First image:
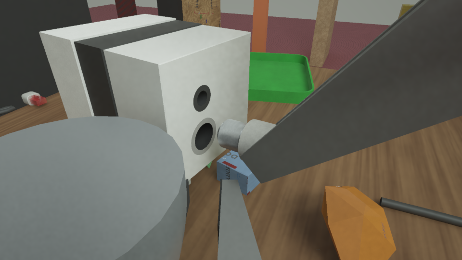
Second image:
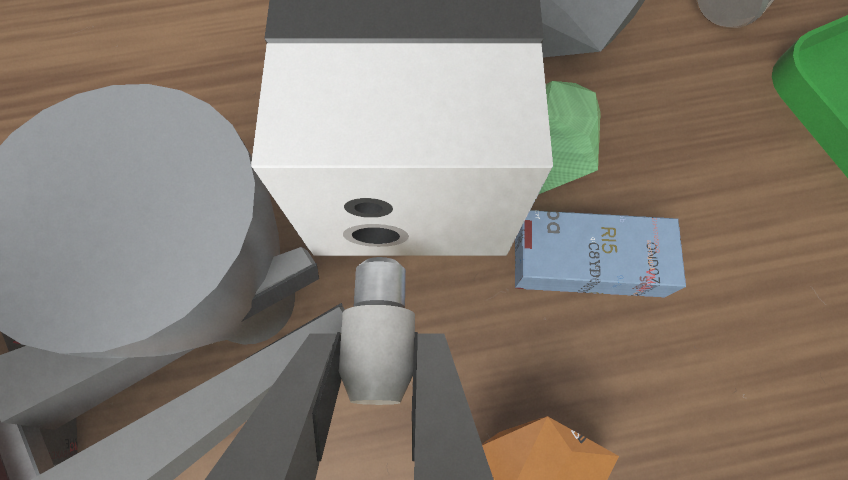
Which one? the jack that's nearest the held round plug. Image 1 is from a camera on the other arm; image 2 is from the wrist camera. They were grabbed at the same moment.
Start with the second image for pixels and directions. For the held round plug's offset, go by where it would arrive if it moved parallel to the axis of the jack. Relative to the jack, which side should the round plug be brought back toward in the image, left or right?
Left
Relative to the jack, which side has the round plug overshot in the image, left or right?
Right
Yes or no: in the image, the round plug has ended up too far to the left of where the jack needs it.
No
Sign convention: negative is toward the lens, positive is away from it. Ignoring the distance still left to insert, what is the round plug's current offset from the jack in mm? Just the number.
-4.8
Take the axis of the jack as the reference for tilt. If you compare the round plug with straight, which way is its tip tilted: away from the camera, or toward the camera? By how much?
Away from the camera, 4 degrees
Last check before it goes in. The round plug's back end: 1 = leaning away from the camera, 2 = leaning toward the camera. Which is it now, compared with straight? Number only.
2
